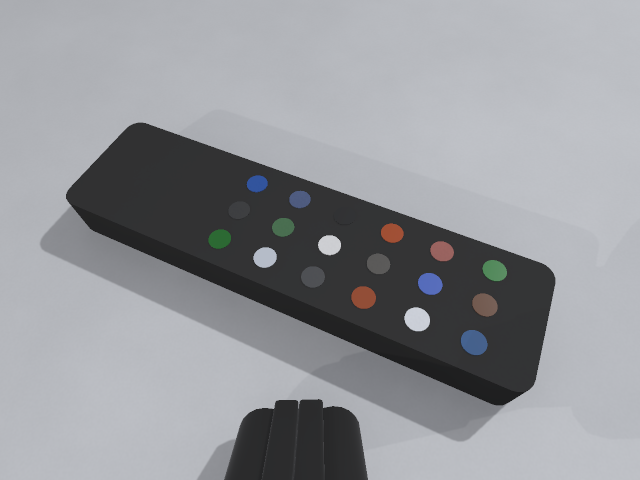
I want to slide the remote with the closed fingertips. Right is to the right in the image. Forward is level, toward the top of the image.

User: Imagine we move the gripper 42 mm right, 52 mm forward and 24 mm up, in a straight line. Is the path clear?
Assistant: No

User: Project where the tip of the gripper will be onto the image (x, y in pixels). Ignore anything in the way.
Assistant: [447, 217]
